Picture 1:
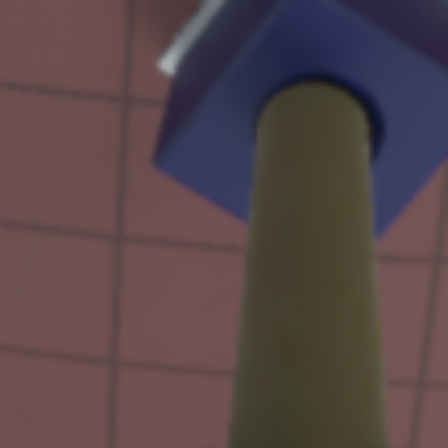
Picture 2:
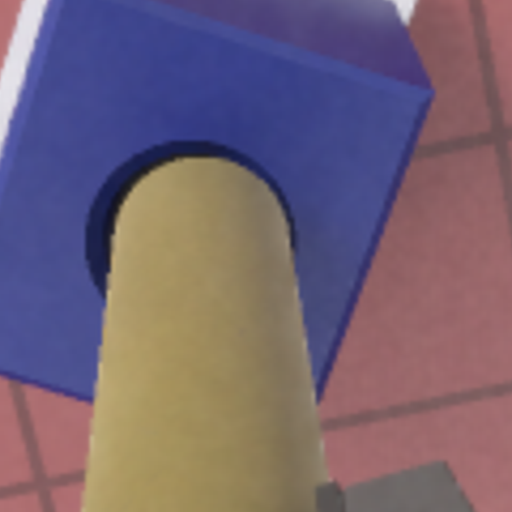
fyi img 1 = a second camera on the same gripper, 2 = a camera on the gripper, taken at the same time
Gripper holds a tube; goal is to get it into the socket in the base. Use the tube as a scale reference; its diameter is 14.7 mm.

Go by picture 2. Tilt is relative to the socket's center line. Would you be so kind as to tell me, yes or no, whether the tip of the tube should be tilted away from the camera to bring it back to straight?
No

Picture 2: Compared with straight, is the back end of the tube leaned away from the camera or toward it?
Toward the camera

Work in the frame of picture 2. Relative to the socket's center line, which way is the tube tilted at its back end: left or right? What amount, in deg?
0 deg

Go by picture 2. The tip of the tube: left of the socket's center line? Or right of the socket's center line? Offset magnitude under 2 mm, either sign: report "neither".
neither

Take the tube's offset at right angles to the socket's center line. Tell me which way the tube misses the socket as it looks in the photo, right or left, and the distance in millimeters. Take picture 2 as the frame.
Right, 1 millimeter
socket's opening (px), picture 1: [319, 130]
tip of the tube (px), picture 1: [312, 131]
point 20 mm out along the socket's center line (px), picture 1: [320, 194]
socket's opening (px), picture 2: [190, 242]
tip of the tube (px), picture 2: [201, 242]
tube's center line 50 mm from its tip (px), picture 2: [206, 445]
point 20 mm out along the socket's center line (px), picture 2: [191, 319]
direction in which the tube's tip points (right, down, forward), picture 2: [-0.01, -0.30, 0.95]
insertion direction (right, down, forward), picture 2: [-0.01, -0.33, 0.94]
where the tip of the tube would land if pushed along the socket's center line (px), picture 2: [201, 240]
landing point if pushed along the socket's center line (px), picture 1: [312, 130]
